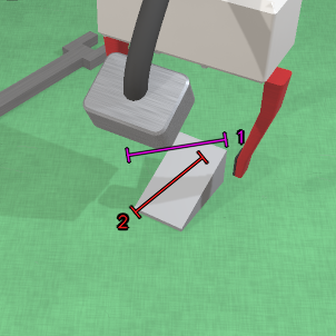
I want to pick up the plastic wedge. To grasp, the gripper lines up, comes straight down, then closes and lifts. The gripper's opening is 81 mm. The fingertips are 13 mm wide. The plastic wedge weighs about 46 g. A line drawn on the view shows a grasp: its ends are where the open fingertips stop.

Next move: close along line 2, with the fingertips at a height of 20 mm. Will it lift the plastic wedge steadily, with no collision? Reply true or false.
false
